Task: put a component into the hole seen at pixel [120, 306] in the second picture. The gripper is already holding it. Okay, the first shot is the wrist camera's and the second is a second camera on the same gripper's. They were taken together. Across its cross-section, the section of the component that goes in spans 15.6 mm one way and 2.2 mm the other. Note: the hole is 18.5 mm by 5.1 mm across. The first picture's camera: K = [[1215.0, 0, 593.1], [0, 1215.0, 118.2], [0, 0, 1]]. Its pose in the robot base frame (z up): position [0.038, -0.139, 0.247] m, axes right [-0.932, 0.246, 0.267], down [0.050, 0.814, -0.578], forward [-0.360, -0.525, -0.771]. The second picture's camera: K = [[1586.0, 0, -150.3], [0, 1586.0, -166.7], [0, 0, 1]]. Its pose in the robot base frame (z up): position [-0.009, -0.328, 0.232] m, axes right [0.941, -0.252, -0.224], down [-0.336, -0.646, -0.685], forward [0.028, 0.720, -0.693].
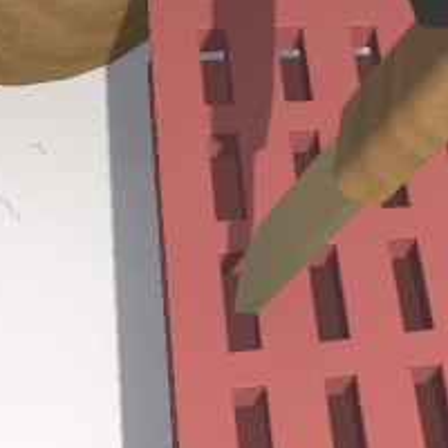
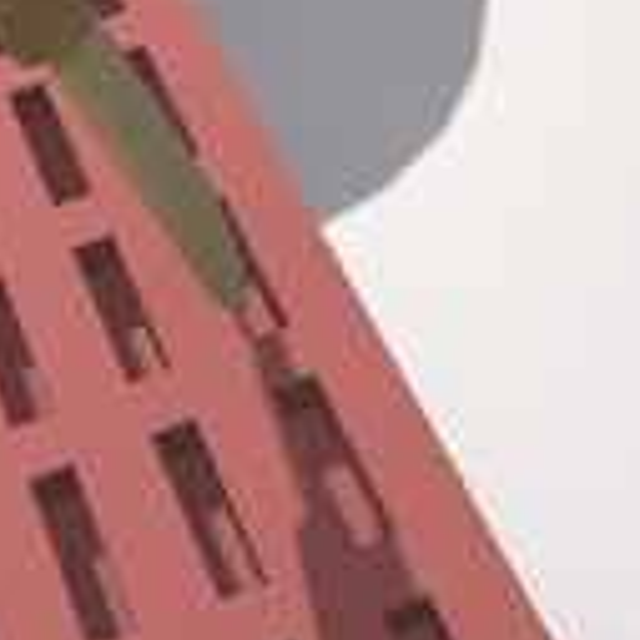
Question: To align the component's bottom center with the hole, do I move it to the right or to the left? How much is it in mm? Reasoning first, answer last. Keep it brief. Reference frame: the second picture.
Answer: Bottom at (238, 278), hole at (120, 306)
Gap along the axis ≈ 0.7 mm
Pushed straight in, it lands at (239, 281)
Its miss has a component of 121.4 px to the right
Scale that way ≈ 8.52 px/mm
Offset = 121.4 / 8.52 = 14.2 mm
=> 14.2 mm left
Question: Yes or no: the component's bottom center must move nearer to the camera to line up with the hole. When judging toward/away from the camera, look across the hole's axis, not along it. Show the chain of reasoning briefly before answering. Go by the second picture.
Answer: The second picture: bottom at (238, 278), hole at (120, 306)
The first picture: bottom at (241, 285), hole at (327, 290)
Let g be the gap along the axis, d the offset away from the second picture's camera, and s the offset to the right in the second picture
s ≈ 14.2 mm
In the second picture it looks 0.7 mm out along the axis: 0.47 g + 0.88 d - 0.07 s = 0.7
In the first picture it looks -1.6 mm out along the axis: 0.47 g - 0.88 d - 0.05 s = -1.6
Solving: g = 0.9 mm, d = 1.5 mm
=> yes
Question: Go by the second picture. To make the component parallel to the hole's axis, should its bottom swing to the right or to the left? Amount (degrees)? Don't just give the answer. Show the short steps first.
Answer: Bottom at (238, 278)
50 mm back along its center line: (63, 25)
If it were straight, that would be at (210, 23)
The difference has a component of 145.4 px to the left
At about 10.28 px/mm, that's 145.4 / 10.28 = 14.1 mm
Its rear end leans asin(14.1 / 50) = 16° that way, so its bottom points to the right
=> 16 degrees left
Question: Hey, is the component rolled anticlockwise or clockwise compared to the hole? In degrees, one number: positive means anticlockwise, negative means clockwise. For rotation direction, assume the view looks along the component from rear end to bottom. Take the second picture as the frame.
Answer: -14
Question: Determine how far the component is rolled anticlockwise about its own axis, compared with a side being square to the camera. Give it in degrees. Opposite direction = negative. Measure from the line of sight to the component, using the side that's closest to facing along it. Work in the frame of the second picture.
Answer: -20
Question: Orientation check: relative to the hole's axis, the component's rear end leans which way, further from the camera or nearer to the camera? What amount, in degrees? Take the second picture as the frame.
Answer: 5 degrees further
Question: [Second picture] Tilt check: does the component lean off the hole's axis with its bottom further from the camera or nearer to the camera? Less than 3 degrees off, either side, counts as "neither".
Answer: nearer
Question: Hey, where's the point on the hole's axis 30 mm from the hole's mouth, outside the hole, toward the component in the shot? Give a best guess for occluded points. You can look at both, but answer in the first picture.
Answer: (346, 199)
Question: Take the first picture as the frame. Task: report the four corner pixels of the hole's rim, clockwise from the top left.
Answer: (305, 245), (335, 242), (349, 337), (319, 341)
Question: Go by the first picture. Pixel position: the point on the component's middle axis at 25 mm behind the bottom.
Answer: (293, 229)
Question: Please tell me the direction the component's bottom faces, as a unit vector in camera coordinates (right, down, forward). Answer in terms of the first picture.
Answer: [-0.53, 0.44, 0.72]
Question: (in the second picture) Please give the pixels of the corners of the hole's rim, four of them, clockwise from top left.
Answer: (72, 249), (111, 235), (171, 368), (129, 383)
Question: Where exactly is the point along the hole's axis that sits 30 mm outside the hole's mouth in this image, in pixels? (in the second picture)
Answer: (90, 171)
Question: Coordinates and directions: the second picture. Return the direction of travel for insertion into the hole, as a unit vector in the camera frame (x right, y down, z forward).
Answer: [0.22, 0.69, 0.69]
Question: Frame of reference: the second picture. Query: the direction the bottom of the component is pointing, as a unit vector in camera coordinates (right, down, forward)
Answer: [0.49, 0.67, 0.56]
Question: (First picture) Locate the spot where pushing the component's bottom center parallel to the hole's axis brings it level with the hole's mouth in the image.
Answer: (241, 287)
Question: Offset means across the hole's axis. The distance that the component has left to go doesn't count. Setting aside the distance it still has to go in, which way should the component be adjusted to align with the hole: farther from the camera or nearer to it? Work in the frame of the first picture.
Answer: Farther
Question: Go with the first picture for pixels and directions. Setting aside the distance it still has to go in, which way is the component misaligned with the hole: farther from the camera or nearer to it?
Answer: Nearer
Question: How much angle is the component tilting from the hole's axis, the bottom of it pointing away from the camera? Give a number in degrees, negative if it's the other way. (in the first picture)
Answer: 5
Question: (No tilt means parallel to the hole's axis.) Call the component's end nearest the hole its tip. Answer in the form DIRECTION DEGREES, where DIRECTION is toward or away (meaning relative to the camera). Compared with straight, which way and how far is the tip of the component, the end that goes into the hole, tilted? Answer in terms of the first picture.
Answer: away 5
